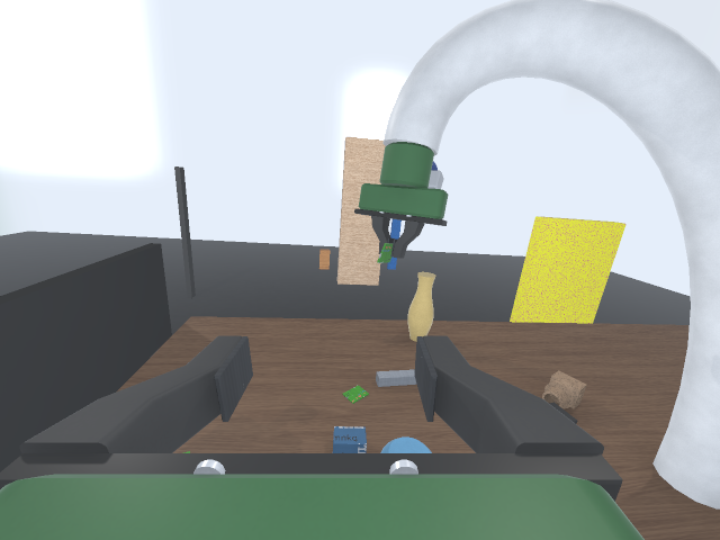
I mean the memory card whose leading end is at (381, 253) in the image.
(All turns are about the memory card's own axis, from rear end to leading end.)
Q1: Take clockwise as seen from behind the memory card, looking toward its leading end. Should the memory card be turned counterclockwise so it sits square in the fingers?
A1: No
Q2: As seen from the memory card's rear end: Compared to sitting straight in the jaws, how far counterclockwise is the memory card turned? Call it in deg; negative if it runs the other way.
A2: 14
